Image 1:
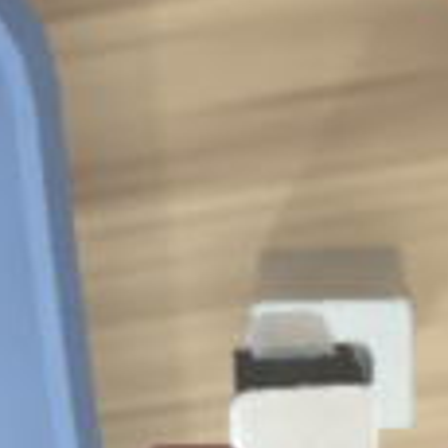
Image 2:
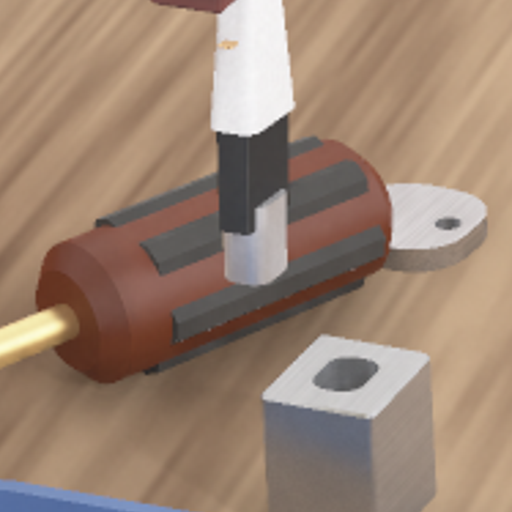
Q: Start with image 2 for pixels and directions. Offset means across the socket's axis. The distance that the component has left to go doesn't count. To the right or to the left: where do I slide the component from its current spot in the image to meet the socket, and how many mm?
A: To the right, 11 mm

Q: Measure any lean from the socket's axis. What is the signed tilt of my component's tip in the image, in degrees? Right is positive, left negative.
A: -2.4°

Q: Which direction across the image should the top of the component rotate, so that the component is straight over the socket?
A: Left

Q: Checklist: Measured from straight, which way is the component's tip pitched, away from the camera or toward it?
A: The tip is pitched 4.3° toward the camera.

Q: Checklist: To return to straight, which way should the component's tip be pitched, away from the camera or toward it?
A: The tip should be pitched 4.3° away from the camera.
